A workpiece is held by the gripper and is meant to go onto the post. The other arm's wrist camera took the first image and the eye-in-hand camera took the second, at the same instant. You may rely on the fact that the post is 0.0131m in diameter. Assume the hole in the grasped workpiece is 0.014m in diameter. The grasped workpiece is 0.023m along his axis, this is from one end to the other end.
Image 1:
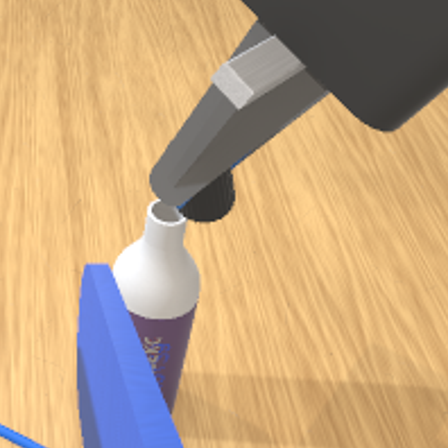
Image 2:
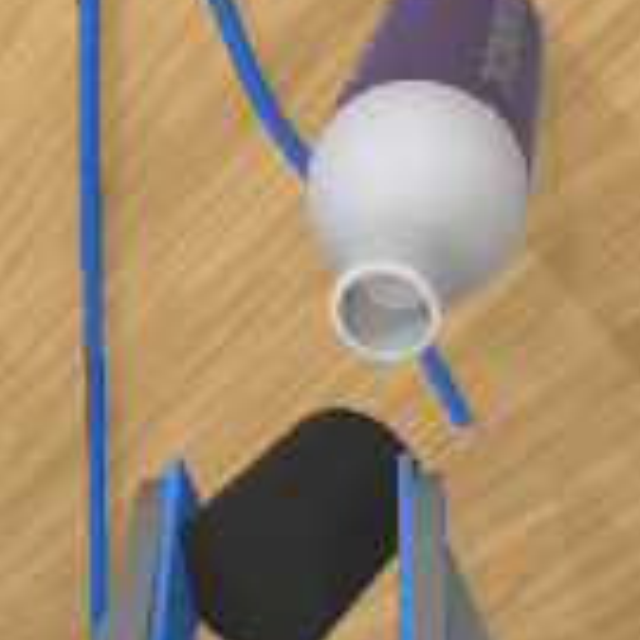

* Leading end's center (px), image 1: (205, 198)
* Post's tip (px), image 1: (168, 211)
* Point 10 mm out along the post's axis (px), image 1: (172, 188)
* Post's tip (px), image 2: (384, 314)
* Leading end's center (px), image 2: (355, 478)
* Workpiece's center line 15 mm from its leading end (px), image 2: (287, 549)
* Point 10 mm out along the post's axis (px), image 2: (372, 359)
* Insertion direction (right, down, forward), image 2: [0.09, -0.62, 0.78]
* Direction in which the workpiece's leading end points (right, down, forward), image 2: [0.41, -0.50, 0.76]
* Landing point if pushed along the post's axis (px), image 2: (374, 405)
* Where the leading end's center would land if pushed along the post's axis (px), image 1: (197, 234)

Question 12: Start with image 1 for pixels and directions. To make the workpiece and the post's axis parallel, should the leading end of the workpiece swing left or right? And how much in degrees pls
13 degrees left

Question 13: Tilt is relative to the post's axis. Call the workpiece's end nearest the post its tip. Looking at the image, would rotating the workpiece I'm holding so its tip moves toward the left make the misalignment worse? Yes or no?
No

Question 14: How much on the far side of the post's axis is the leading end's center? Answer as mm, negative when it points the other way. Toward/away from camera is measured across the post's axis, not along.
-7.8

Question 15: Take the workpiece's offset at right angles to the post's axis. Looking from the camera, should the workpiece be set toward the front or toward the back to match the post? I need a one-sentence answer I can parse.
It should be set toward the back.

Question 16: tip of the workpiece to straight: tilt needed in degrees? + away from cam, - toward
-15°

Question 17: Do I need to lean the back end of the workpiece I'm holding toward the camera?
No.
